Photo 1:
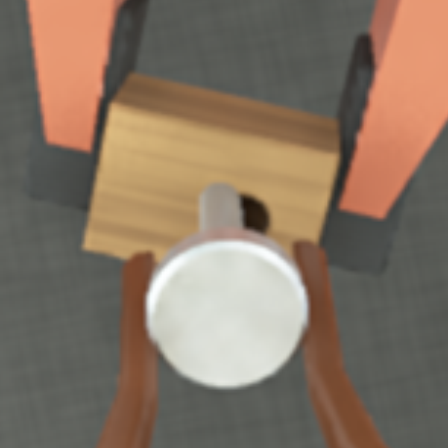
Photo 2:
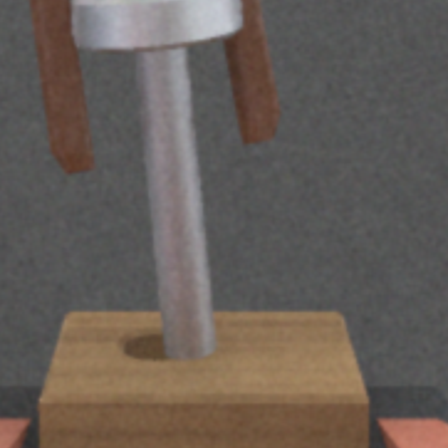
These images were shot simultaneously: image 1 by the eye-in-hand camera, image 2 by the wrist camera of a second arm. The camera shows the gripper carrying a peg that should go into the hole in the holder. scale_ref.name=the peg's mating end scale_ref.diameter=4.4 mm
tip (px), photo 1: (219, 201)
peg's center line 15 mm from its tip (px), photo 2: (173, 173)
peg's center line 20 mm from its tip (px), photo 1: (224, 271)
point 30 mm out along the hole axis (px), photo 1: (223, 334)
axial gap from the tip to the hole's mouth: 0.4 mm
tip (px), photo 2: (190, 348)
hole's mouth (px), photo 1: (242, 221)
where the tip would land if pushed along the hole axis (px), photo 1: (220, 200)
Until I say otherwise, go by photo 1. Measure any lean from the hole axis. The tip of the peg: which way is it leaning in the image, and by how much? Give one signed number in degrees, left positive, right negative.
5.6°
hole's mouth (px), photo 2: (156, 343)
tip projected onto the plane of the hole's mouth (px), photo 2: (190, 352)
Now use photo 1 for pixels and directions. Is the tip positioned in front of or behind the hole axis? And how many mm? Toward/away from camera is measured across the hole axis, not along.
1.9 mm in front
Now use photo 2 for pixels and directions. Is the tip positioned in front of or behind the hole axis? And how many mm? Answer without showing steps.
1.9 mm in front
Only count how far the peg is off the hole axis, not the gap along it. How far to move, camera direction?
1.9 mm away from the camera.
